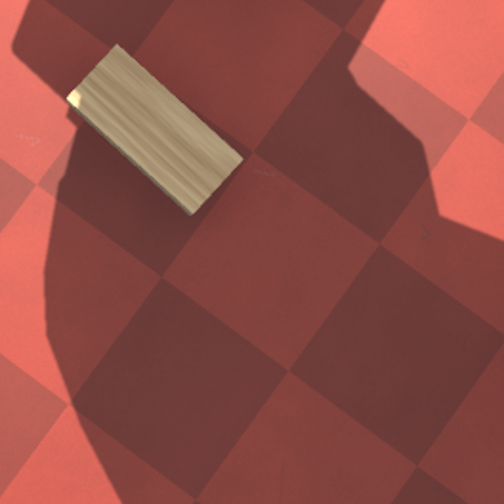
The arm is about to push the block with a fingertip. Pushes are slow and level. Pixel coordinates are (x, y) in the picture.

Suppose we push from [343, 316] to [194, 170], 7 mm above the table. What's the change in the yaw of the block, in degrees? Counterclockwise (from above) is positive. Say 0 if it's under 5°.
0
